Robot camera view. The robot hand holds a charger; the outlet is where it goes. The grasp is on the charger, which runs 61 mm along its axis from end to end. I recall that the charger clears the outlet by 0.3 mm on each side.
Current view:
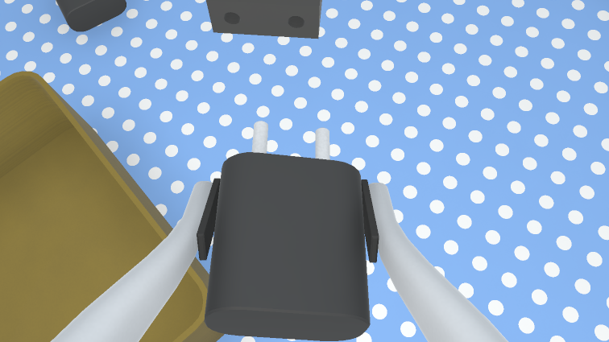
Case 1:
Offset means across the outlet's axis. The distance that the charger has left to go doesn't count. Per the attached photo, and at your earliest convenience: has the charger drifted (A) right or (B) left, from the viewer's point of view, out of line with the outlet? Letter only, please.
A

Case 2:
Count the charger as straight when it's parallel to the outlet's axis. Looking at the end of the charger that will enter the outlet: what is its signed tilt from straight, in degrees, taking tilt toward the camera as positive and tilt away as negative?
-6.8°

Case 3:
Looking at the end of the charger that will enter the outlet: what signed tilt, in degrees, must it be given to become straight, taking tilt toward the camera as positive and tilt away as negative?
6.8°

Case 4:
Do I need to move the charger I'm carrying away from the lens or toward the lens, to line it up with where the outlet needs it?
I need to move it toward the lens.

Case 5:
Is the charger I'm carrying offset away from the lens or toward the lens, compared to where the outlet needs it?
It's offset away from the lens.

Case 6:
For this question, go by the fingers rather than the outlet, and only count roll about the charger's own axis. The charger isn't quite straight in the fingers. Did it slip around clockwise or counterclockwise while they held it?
It slipped around clockwise, 9.4 degrees.

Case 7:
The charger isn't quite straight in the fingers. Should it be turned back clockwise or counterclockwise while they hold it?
It should be turned back counterclockwise, 9.4 degrees.

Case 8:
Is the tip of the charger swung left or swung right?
It's swung left.

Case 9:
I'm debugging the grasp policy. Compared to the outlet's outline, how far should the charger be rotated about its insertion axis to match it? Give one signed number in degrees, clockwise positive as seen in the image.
-9.4°

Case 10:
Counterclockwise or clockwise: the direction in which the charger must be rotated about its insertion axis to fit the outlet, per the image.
counterclockwise
